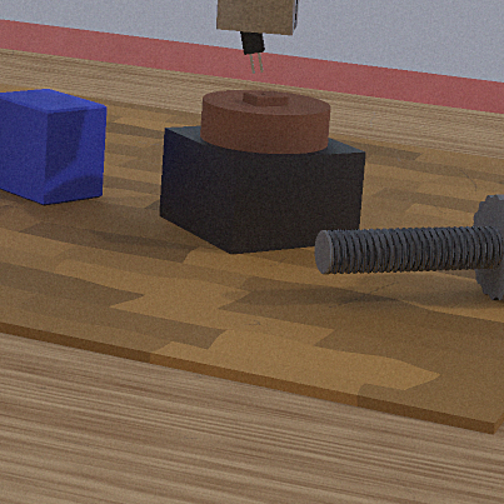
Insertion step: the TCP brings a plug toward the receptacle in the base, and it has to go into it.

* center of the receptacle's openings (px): (266, 93)
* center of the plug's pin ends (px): (257, 72)
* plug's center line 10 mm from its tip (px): (252, 39)
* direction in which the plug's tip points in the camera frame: [0.16, 0.98, 0.15]
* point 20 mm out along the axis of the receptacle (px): (270, 27)
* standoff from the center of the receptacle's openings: 6.4 mm
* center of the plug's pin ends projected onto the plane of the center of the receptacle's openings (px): (256, 94)
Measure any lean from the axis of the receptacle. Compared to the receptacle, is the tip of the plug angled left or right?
Right.
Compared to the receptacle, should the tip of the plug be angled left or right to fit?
Left.
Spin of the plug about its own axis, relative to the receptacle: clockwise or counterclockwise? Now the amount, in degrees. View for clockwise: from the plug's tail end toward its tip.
Unclear from this view: somewhere between 52.0° clockwise and 1.0° counterclockwise. I'd look again from closer, or from another side.
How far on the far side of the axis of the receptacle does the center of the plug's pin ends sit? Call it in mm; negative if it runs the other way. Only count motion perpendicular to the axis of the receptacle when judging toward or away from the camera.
-1.8
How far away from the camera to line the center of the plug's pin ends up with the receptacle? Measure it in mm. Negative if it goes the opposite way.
1.8
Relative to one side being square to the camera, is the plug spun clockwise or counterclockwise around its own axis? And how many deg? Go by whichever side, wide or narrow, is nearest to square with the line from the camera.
Can't tell exactly from this view: somewhere between 22.0° clockwise and 30.0° counterclockwise. I'd look again from closer, or from another side.
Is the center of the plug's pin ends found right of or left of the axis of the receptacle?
left
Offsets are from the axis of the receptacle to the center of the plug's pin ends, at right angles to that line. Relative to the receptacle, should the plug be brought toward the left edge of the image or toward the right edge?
It should be brought toward the right edge.
